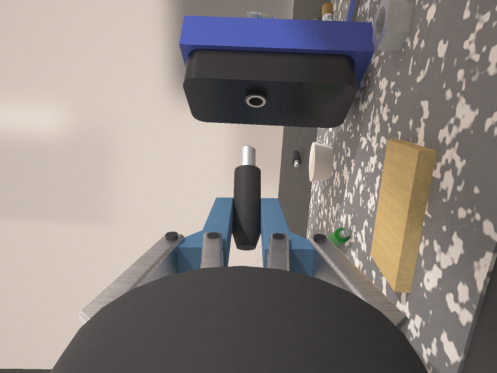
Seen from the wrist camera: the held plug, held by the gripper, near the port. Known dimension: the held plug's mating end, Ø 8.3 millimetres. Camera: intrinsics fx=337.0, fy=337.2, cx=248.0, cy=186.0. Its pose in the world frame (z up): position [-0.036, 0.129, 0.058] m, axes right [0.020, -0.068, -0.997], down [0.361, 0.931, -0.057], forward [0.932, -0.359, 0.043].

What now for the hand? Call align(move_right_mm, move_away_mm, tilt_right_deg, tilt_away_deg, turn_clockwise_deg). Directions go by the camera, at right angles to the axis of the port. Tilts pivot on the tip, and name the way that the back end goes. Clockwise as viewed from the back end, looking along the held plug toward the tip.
align(2.5, 5.1, -3, 5, 0)
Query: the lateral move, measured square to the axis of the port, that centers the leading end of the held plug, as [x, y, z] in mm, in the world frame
[5.2, 0.0, -2.2]
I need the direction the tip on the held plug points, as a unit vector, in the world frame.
[0.09, -0.99, 0.05]
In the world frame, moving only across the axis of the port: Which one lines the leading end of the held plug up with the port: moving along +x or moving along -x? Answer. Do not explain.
+x
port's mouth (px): x=255, y=101
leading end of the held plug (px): x=248, y=148
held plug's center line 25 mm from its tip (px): x=247, y=190
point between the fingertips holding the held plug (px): x=246, y=210
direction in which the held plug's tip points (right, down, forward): [0.02, -0.90, 0.44]
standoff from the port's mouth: 33.8 mm
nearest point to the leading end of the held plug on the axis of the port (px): x=252, y=153
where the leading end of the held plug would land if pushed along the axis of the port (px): x=252, y=96
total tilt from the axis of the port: 6°
